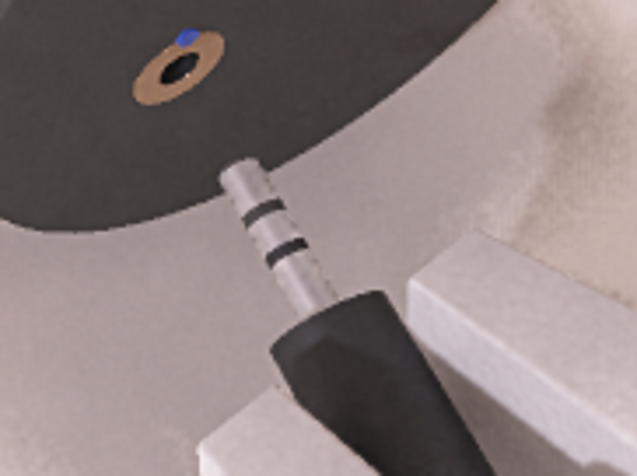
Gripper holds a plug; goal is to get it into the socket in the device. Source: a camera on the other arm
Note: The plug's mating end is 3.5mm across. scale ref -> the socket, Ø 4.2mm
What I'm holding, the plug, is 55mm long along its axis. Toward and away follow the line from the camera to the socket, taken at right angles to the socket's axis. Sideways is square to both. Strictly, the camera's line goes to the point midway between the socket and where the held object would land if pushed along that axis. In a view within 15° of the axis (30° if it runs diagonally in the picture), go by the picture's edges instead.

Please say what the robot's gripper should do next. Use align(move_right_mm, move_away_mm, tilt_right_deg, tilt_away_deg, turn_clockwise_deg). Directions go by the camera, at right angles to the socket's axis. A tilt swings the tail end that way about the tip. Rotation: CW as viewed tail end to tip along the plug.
align(1.1, 2.2, 7, -4, 0)
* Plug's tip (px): [235, 164]
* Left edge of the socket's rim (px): [159, 82]
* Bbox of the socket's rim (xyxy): [158, 51, 199, 84]
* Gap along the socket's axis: 10.6 mm
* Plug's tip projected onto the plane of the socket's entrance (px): [162, 66]
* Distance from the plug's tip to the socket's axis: 2.5 mm
